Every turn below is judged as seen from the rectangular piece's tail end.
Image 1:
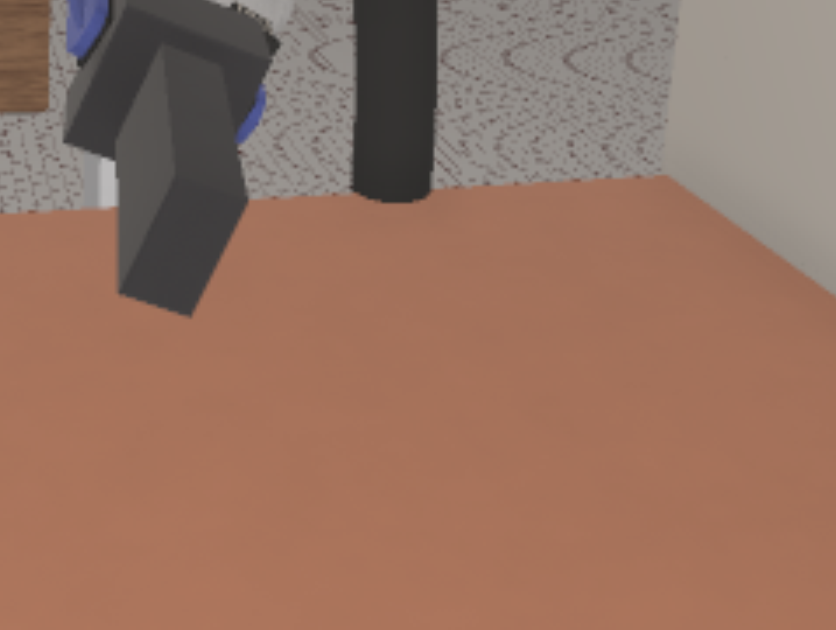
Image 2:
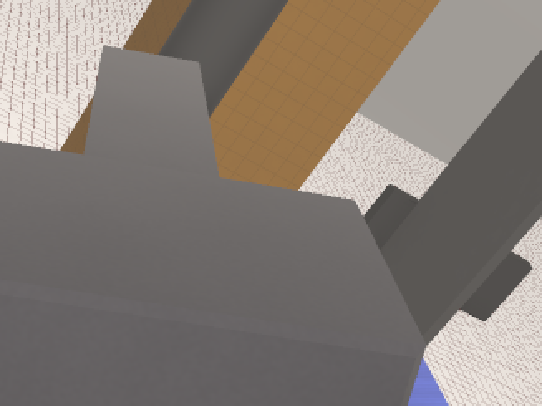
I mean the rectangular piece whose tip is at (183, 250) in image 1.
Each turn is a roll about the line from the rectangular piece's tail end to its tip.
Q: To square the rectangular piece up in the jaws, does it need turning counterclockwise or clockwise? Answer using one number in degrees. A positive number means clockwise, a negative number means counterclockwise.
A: -8

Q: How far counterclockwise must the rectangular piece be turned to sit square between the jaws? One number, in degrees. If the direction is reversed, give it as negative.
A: 8
